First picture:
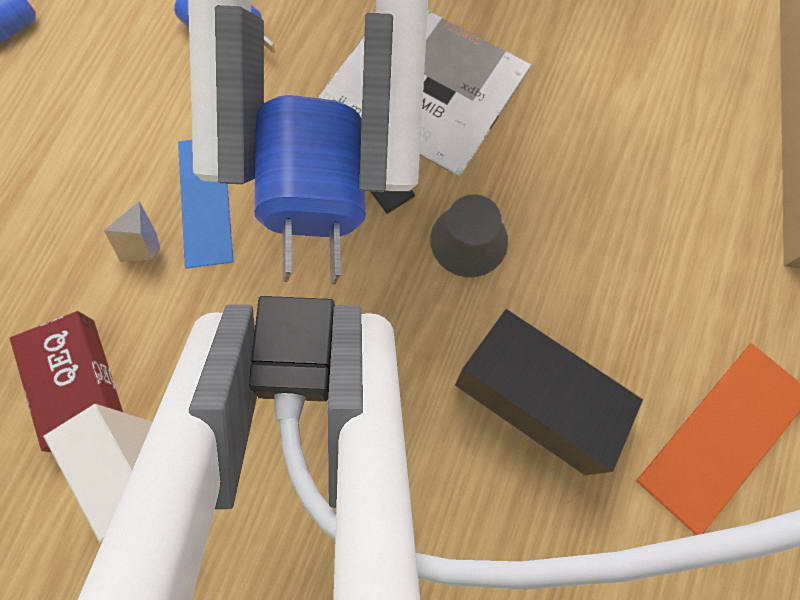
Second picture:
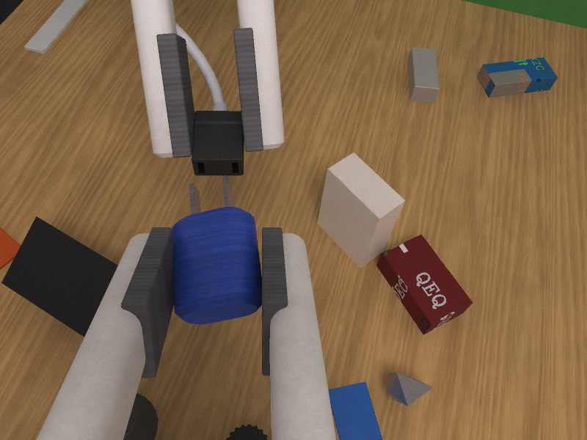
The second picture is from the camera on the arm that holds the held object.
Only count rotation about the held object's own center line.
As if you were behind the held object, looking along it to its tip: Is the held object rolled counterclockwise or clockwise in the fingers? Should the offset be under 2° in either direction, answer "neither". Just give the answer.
Counterclockwise
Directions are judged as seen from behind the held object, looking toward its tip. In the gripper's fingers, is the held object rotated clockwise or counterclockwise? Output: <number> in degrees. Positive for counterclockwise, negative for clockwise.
16
